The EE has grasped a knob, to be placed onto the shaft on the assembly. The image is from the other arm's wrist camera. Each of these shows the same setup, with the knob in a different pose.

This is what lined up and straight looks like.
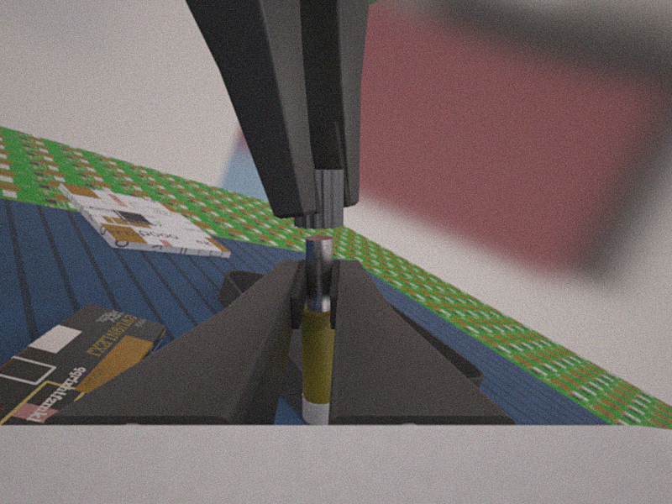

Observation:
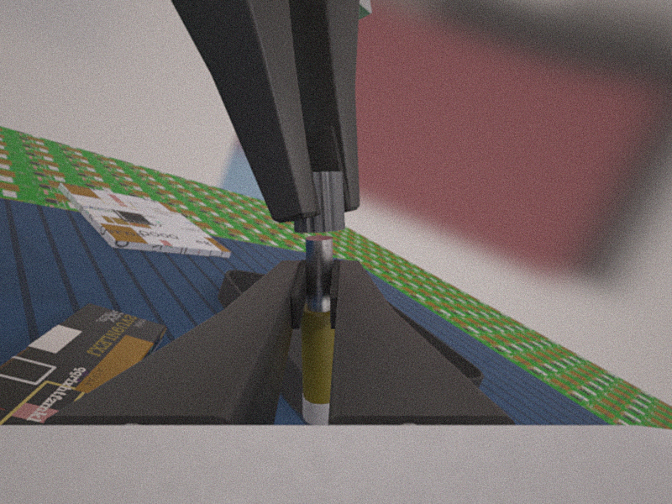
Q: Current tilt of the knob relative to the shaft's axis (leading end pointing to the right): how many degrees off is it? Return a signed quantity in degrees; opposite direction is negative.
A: 3
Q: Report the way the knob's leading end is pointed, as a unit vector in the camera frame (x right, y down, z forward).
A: [0.06, 0.99, 0.16]

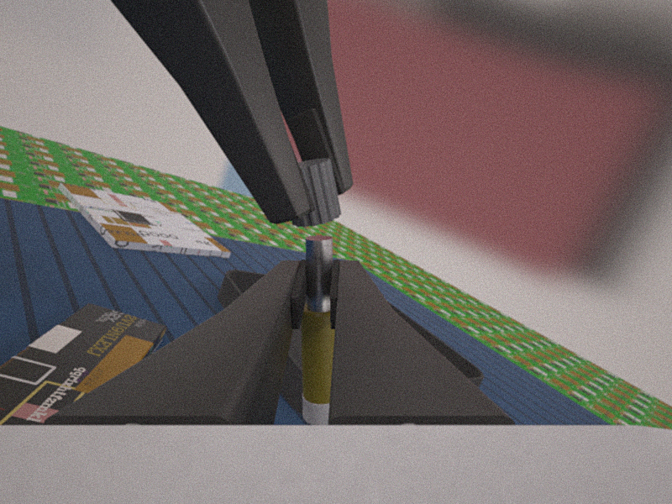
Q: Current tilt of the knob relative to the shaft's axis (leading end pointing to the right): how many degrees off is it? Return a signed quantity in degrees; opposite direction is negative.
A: 11
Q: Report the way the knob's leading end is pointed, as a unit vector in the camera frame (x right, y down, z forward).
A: [0.19, 0.92, 0.36]
